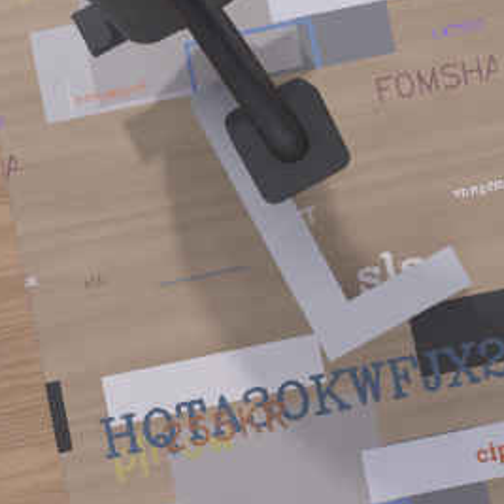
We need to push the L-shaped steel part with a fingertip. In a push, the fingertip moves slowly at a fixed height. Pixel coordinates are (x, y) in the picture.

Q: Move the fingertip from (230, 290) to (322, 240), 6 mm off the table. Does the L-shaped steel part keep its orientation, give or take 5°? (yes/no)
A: yes
